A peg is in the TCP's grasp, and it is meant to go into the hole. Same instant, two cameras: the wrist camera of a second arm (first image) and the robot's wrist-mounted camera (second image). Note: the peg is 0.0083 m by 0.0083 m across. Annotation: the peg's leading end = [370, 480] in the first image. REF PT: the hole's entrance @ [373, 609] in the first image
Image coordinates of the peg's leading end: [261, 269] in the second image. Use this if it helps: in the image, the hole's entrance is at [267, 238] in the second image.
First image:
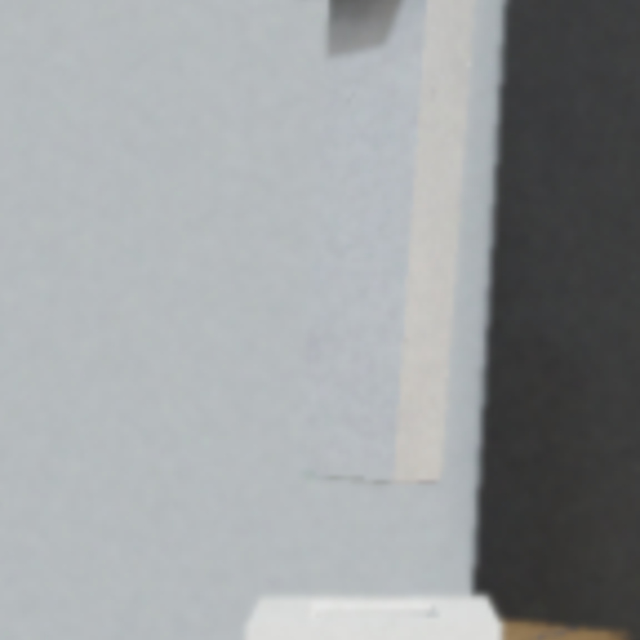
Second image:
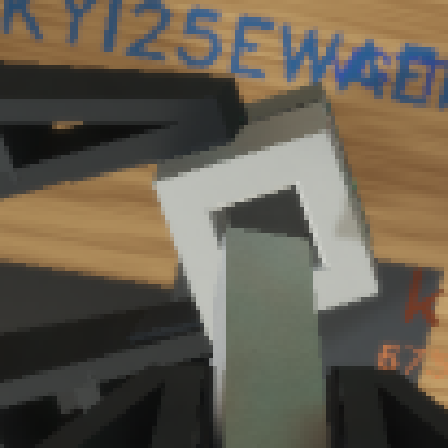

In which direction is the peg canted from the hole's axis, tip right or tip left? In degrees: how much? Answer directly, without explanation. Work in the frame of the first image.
left, 4 degrees
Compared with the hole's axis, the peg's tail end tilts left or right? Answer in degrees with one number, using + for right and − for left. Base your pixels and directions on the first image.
4
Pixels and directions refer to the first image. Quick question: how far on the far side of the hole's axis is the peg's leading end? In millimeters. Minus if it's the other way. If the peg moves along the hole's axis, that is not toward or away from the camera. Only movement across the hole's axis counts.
-0.6
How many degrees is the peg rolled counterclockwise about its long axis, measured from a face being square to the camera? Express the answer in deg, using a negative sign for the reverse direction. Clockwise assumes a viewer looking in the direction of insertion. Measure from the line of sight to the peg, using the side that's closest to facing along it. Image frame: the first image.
-27
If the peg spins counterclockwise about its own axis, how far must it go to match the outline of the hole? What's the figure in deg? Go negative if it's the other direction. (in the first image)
27
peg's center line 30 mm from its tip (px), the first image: [396, 94]
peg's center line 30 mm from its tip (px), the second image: [265, 401]
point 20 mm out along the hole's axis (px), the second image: [266, 302]
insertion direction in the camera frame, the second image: [-0.04, -0.33, 0.94]
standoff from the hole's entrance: 10.4 mm
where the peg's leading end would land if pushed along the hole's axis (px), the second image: [261, 238]
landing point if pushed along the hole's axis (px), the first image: [370, 610]
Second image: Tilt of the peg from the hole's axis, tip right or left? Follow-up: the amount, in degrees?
left, 1 degree
